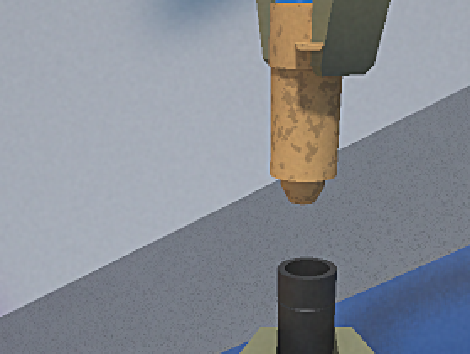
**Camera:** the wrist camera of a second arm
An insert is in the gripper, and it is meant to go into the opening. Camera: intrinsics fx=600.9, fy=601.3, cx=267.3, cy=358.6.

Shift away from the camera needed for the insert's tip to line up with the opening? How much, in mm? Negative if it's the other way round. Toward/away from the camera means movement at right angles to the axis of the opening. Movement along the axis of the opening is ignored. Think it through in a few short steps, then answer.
Tip at (302, 201), opening at (307, 267)
Gap along the axis ≈ 11.3 mm
Pushed straight in, it lands at (301, 253)
Its miss has a component of 14.3 px farther from the camera
Scale that way ≈ 1.75 px/mm
Offset = 14.3 / 1.75 = 8.2 mm
Answer: -8.2
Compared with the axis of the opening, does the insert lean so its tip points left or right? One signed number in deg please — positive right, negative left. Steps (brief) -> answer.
Tip at (302, 201)
30 mm back along its center line: (308, 34)
If it were straight, that would be at (304, 34)
The difference has a component of 3.0 px right
At about 5.56 px/mm, that's 3.0 / 5.56 = 0.5 mm
Its tail end leans asin(0.5 / 30) = 1° that way, so its tip points left
Answer: -1
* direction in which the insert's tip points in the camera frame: [-0.01, 0.87, 0.49]
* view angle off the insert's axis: 76°
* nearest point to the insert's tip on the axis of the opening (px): (308, 212)
